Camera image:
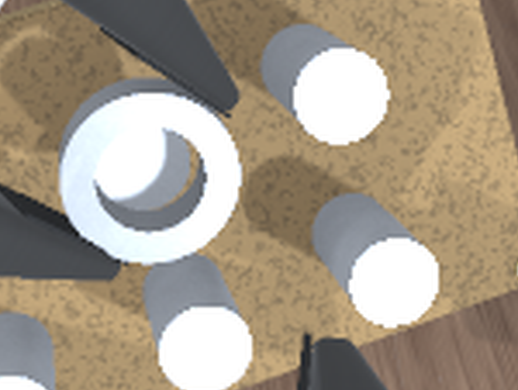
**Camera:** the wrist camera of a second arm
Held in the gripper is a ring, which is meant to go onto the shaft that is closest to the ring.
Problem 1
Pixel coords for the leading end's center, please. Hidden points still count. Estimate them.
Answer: [145, 160]
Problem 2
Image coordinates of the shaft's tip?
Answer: [141, 163]
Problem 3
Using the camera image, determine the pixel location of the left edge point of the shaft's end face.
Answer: [92, 166]
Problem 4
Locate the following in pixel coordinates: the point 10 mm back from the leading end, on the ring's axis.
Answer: [149, 174]
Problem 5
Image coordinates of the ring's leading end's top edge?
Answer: [143, 76]
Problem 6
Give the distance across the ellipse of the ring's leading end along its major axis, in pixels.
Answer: 172
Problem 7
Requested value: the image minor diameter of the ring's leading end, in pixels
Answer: 162
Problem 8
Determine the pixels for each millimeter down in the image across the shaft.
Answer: 4.4
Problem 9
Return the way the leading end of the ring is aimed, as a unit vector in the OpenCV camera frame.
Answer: [-0.20, -0.33, 0.92]
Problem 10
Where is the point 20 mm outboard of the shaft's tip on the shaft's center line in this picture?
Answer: [150, 186]
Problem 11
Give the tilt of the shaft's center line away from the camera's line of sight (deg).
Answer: 14.3
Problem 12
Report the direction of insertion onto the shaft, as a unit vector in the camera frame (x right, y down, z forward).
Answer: [-0.21, -0.26, 0.94]
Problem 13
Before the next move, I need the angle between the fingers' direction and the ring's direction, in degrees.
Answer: 61.4
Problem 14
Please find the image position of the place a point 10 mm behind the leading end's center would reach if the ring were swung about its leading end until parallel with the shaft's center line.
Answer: [150, 171]
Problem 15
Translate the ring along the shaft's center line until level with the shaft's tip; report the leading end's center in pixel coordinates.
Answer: [145, 158]
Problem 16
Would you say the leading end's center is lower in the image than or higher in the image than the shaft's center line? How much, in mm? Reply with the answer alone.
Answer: 1.1 mm higher
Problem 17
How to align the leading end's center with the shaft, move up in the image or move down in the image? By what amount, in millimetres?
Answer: 1.1 mm down
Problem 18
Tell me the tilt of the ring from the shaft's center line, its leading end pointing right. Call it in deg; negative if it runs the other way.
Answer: 0.9
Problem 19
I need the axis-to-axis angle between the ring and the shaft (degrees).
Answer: 4.4
